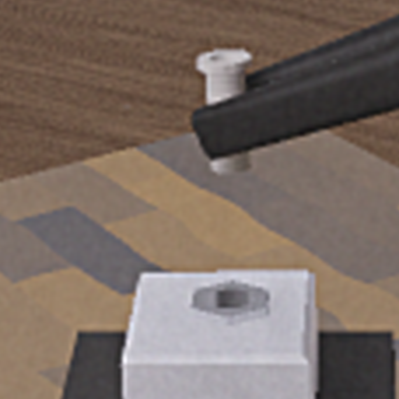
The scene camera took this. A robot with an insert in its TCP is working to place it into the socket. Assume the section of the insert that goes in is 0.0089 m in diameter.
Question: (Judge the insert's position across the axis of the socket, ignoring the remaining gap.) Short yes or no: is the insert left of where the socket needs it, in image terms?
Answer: No
